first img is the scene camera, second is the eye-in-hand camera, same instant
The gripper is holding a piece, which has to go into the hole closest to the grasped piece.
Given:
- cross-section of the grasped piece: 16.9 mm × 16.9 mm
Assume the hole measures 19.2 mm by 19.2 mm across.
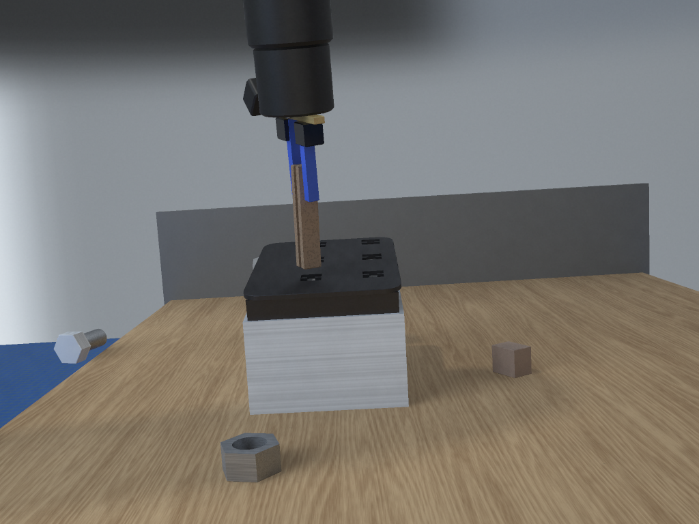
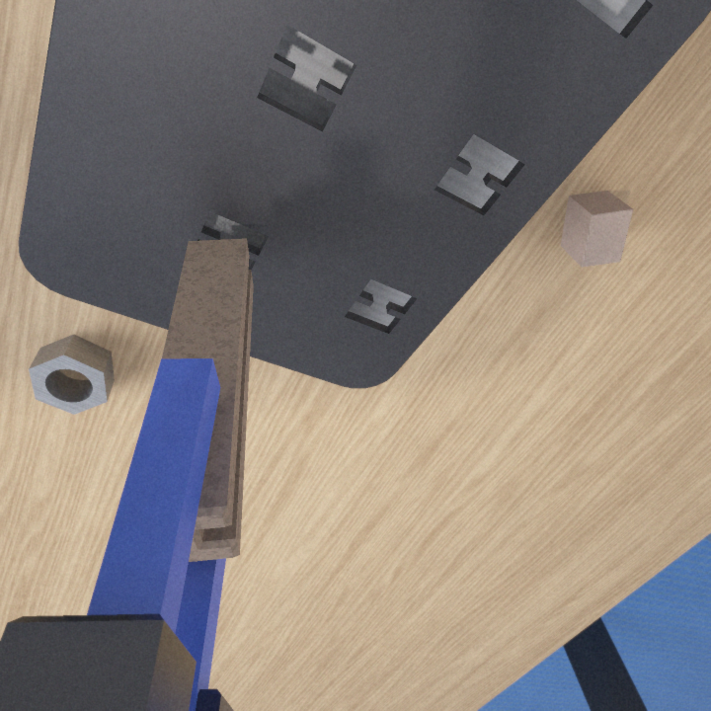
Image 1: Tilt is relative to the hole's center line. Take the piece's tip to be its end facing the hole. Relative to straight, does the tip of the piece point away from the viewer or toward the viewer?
toward
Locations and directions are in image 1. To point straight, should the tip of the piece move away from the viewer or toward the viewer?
away
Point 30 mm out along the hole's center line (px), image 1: x=308, y=245
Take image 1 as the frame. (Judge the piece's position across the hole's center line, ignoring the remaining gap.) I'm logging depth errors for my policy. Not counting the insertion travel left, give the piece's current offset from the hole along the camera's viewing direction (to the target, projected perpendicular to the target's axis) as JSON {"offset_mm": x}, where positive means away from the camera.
{"offset_mm": 0.8}
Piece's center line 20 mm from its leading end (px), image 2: x=217, y=301
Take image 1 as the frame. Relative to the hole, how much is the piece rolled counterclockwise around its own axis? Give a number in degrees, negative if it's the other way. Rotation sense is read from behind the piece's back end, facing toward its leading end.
+28
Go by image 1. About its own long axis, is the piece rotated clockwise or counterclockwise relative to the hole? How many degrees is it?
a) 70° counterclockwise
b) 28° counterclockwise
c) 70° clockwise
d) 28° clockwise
b
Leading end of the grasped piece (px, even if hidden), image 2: x=222, y=262
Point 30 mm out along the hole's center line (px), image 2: x=217, y=308
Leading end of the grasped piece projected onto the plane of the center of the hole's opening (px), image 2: x=225, y=244
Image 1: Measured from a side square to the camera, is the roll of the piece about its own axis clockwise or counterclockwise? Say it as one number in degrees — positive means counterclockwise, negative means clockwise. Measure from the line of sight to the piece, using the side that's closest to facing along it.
+24
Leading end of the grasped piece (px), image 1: x=308, y=267
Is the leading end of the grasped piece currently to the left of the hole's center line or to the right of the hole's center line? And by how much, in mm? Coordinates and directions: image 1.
Left, 1.2 mm
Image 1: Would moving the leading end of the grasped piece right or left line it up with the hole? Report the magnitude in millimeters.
Right, 1.2 mm
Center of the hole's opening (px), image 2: x=229, y=247
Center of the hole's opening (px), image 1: x=311, y=277
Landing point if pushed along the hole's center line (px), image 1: x=309, y=277
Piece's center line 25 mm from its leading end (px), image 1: x=307, y=240
